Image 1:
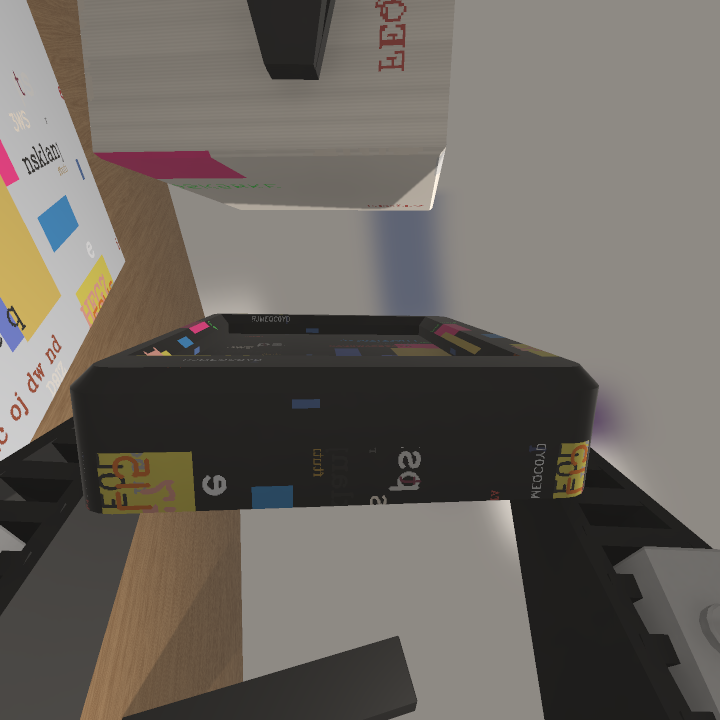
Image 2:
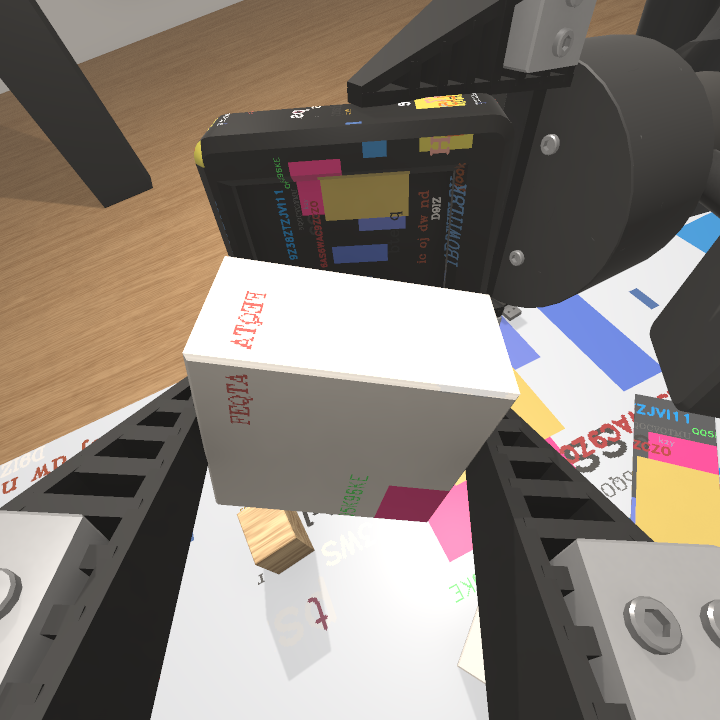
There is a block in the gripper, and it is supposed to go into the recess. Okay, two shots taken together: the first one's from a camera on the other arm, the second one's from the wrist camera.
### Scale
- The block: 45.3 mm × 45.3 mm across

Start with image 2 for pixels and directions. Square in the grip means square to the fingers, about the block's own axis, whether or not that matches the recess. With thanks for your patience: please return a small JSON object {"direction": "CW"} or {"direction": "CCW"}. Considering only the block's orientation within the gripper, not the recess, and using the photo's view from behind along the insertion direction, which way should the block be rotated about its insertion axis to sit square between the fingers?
{"direction": "CCW"}

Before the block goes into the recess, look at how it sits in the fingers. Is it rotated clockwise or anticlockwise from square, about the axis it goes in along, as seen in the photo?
It's rotated clockwise from square.

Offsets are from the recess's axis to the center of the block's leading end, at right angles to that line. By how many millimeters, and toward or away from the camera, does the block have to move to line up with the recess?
4 mm toward the camera.

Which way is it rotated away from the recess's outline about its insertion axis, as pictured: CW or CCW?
CW
